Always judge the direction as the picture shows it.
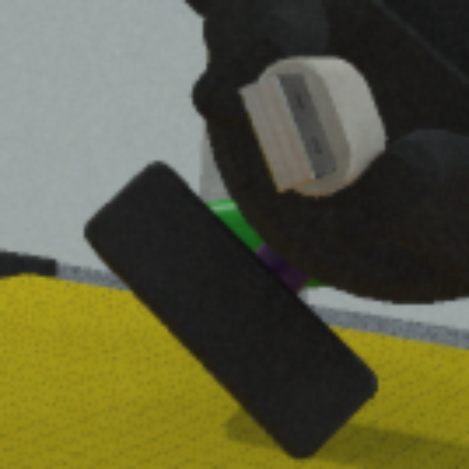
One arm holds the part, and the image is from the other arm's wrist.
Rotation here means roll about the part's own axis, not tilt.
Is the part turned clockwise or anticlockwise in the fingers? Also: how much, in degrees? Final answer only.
clockwise, 26.6°
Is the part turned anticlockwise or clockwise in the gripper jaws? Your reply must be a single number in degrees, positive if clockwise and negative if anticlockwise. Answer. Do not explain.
26.6
